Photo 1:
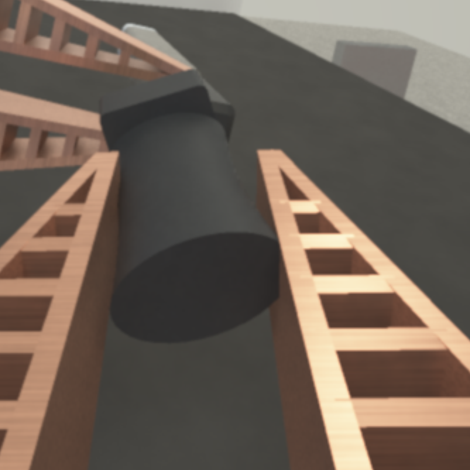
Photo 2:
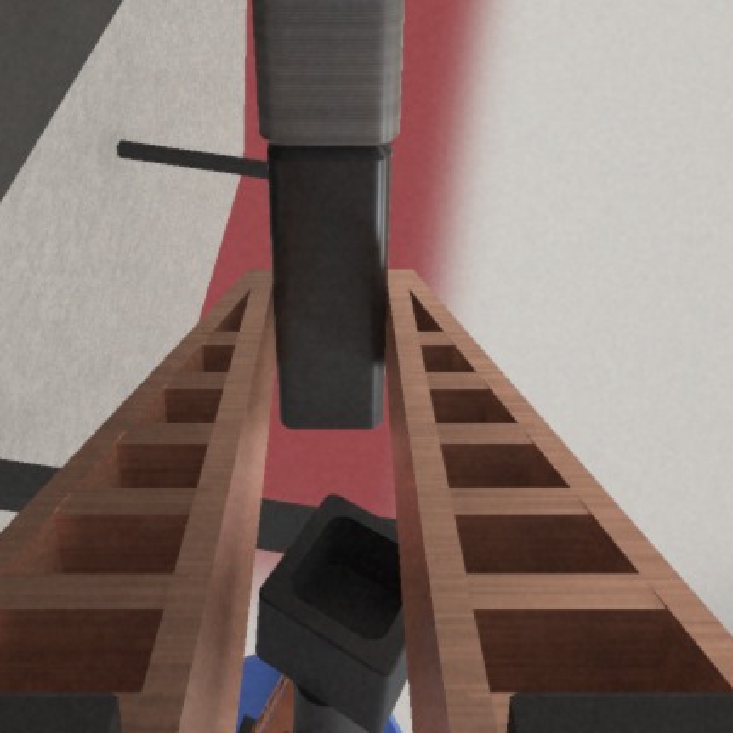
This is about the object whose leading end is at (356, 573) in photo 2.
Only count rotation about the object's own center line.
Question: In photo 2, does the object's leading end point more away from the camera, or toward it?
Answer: Toward

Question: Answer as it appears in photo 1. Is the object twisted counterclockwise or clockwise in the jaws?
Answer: Counterclockwise

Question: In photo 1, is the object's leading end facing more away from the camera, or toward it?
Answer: Away
